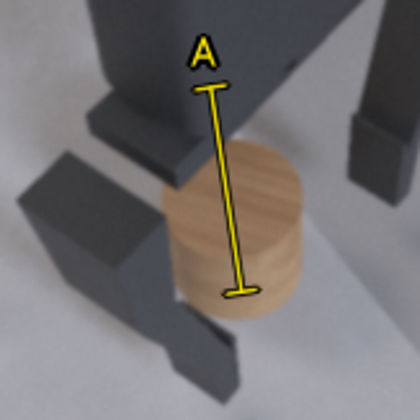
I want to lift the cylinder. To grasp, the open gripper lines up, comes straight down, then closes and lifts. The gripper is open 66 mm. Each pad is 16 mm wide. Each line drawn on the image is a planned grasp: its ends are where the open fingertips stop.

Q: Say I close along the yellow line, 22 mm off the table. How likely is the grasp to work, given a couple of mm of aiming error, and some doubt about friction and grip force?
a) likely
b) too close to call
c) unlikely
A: a
